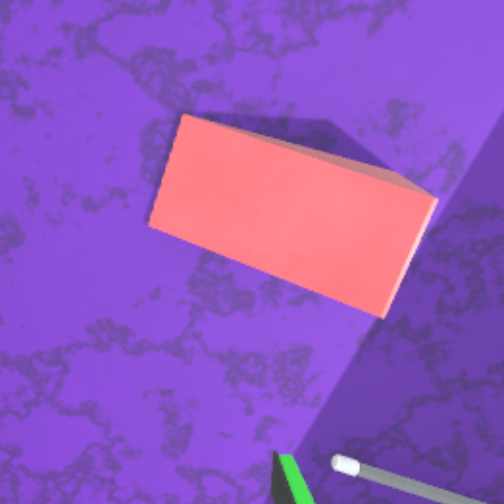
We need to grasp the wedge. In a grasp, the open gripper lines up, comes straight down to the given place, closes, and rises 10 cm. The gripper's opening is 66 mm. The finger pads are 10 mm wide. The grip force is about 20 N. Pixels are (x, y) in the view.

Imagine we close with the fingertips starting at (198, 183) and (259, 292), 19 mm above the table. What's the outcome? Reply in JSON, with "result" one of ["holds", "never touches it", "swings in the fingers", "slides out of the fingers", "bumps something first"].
{"result": "slides out of the fingers"}
